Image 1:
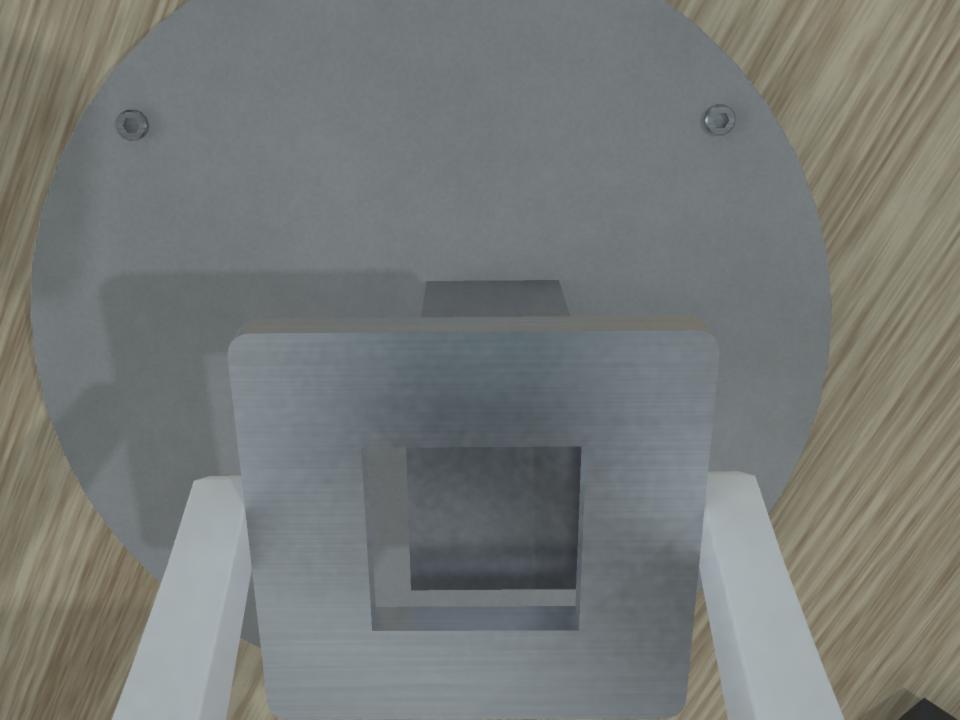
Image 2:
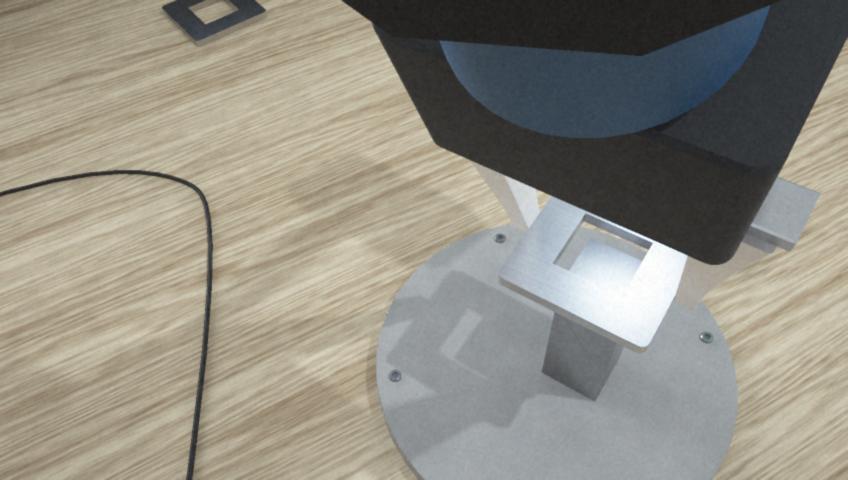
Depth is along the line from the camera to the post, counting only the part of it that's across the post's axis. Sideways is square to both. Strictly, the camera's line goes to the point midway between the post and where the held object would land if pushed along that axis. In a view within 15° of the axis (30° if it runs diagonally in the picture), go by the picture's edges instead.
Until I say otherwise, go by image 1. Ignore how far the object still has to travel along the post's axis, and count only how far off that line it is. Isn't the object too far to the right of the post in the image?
No
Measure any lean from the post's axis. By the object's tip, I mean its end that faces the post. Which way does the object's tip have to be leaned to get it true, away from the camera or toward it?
Away
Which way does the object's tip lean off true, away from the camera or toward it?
Toward
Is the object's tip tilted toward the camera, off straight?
Yes.
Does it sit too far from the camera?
No.
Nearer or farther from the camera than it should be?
nearer
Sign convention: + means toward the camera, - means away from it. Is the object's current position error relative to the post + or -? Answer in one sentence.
The error is +.
